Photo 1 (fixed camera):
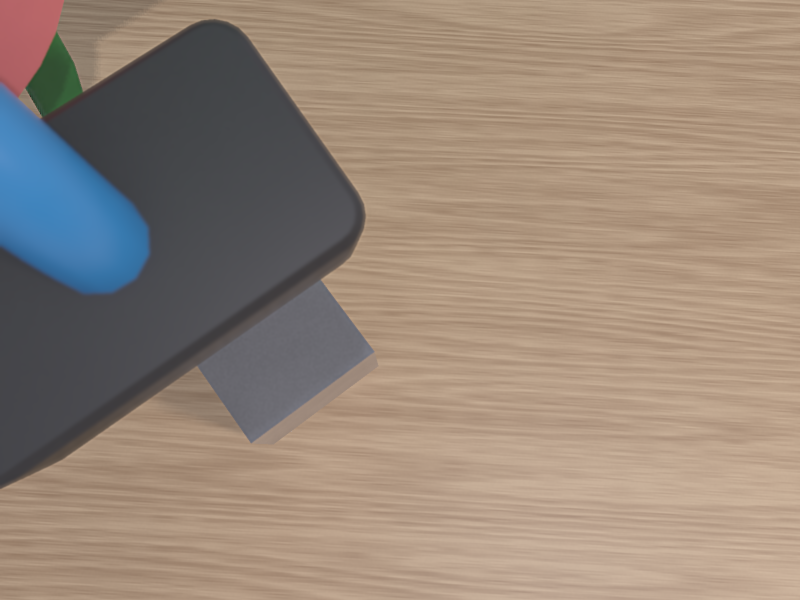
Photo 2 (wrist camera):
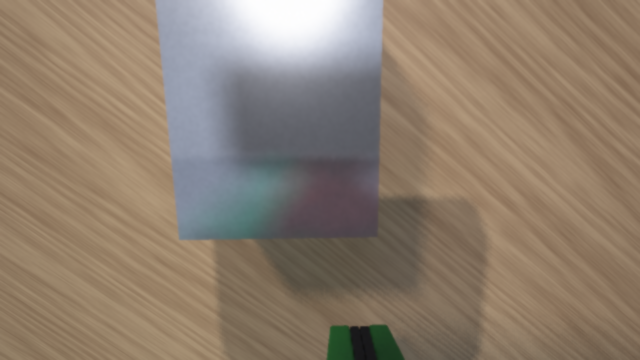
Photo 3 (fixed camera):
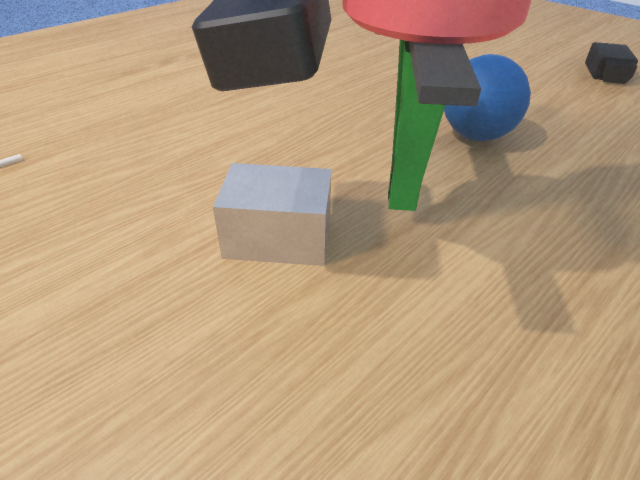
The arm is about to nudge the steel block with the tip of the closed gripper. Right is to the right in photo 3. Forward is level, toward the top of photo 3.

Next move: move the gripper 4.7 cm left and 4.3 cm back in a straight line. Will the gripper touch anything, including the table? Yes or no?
Yes
